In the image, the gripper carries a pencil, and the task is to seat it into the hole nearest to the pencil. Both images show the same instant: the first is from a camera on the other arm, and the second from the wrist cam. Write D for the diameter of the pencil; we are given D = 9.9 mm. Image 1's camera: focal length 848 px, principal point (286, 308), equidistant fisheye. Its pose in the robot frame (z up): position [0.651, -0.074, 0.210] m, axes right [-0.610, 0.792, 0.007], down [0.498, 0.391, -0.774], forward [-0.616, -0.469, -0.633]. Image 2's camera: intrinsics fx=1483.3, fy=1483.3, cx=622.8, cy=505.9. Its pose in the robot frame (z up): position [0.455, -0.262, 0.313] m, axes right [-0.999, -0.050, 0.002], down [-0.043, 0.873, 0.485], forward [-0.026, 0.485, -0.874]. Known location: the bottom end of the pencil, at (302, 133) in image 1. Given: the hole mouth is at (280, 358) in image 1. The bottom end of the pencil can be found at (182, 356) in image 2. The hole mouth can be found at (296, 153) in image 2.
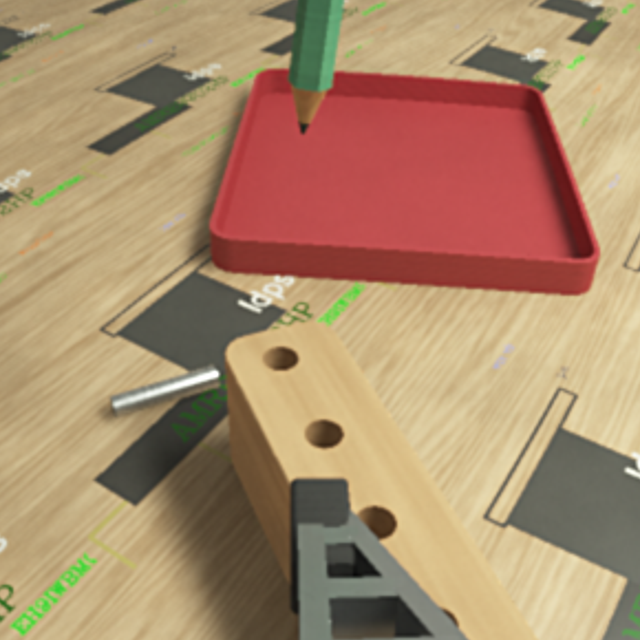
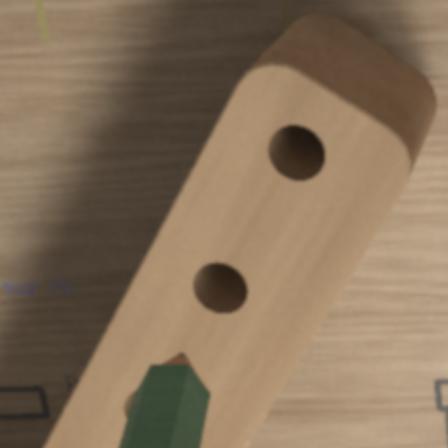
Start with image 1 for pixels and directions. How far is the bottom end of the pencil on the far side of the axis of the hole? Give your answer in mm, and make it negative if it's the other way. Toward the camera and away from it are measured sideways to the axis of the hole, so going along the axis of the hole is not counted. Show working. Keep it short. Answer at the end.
Image 1: leading end at (302, 133), hole at (280, 358)
Image 2: leading end at (182, 356), hole at (296, 153)
Let g be the gap along the axis, d the offset away from image 1's camera, and s the offset to the right in image 1
s ≈ 4.9 mm
In image 1 it looks 51.1 mm out along the axis: 0.74 g + 0.68 d - 0.01 s = 51.1
In image 2 it looks 32.4 mm out along the axis: 0.34 g - 0.9 d + 0.29 s = 32.4
Solving: g = 74.8 mm, d = -6.2 mm
Final answer: -6.2
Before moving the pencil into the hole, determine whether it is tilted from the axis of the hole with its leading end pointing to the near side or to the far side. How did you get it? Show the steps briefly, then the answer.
If it were straight, the pencil would be seen about 63° from end-on
It's seen about 69° from end-on
Its back end leans 69 - 63 = 6° to the far side, so its leading end points to the near side
Final answer: near side
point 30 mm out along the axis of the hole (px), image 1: (281, 275)
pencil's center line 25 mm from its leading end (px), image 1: (317, 28)
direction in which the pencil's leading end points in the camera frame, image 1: [-0.12, 0.83, 0.55]
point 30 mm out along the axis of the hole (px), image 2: (262, 203)
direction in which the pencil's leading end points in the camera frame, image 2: [-0.15, -0.51, 0.85]
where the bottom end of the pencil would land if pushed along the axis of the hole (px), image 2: (287, 194)
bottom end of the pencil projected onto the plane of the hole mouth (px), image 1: (297, 374)
